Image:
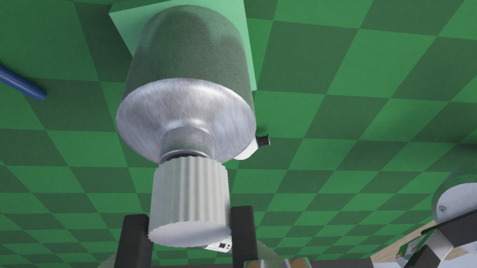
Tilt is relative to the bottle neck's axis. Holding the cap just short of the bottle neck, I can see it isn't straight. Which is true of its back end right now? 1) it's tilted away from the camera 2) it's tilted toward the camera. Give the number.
1
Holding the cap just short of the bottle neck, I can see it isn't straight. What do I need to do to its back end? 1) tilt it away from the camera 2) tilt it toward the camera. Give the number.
2
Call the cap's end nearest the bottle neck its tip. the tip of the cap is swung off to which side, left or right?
left
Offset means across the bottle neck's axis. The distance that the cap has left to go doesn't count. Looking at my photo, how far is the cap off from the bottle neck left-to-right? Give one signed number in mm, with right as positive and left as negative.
+2.5 mm
